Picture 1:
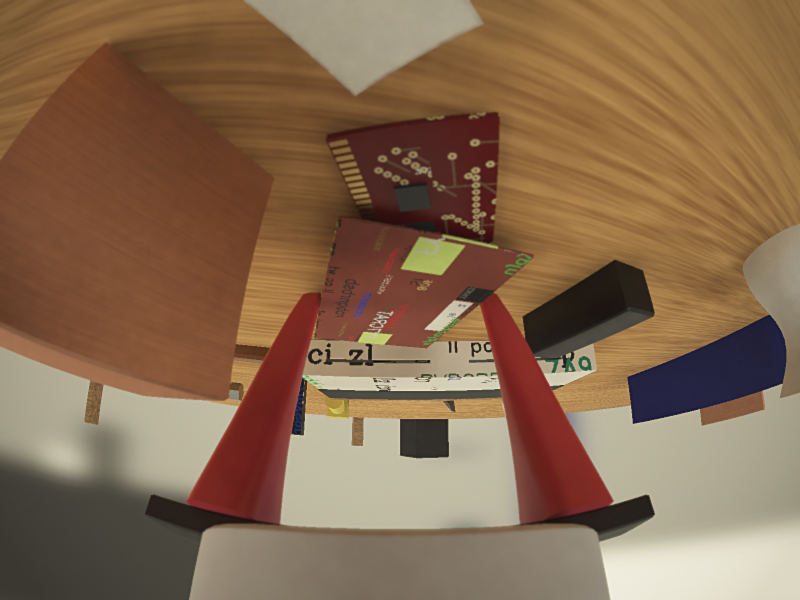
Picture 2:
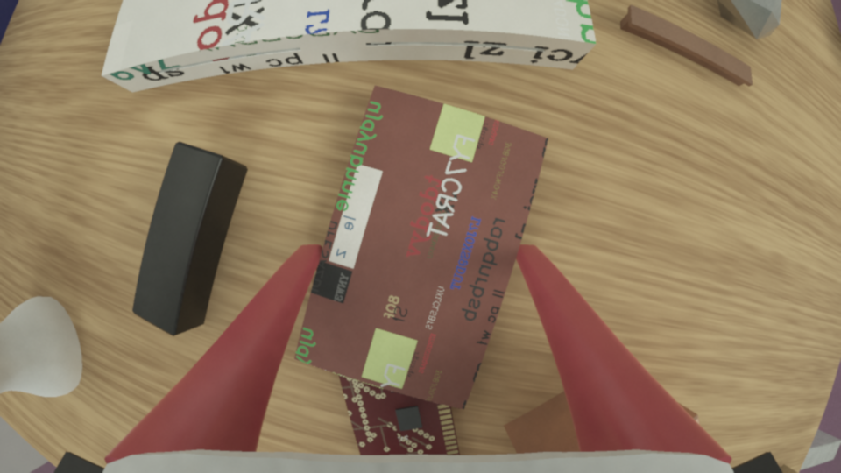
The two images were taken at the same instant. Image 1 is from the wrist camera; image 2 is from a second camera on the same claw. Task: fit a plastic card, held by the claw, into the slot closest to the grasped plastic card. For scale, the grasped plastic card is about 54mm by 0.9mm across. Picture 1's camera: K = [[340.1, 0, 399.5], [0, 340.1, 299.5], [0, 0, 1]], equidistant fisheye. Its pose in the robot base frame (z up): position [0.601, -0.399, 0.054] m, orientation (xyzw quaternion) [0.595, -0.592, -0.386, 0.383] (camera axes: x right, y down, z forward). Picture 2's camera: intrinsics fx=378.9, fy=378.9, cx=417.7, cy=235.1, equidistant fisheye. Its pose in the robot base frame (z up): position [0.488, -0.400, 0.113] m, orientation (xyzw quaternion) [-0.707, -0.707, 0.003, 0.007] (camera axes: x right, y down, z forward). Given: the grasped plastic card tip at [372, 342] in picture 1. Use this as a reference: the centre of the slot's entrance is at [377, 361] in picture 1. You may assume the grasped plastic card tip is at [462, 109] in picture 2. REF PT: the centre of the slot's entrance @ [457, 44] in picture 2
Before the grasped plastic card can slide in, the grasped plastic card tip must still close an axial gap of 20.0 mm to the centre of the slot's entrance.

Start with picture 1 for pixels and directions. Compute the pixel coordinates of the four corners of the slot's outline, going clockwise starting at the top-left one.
[327, 358], [429, 359], [429, 363], [326, 361]
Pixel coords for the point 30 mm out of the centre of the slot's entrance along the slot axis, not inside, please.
[373, 344]
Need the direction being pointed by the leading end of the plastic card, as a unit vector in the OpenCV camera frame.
[-0.29, 0.41, 0.86]
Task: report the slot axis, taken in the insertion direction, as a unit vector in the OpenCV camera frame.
[0.00, 0.41, 0.91]
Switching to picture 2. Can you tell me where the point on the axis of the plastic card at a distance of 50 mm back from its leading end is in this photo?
[413, 274]
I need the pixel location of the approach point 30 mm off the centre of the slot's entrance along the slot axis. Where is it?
[460, 138]
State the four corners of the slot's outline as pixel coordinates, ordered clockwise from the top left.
[367, 43], [543, 49], [541, 51], [368, 45]
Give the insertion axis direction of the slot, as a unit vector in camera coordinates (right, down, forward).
[0.00, -1.00, 0.01]
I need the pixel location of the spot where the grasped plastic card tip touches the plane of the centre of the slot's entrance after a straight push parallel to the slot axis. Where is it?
[460, 50]
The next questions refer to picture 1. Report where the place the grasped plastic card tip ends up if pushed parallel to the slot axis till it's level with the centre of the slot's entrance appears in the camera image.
[375, 353]
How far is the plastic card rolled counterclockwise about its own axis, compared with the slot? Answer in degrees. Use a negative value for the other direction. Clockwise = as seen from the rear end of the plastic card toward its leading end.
0
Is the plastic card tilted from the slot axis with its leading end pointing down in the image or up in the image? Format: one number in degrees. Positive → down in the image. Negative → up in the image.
1
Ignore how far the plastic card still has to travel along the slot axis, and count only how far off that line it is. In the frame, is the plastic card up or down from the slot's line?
It's up from the line in the frame.
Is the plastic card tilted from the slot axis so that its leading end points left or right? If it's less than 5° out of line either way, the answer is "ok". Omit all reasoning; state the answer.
left
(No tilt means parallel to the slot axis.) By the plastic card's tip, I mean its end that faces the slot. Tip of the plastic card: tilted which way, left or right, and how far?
17° to the left
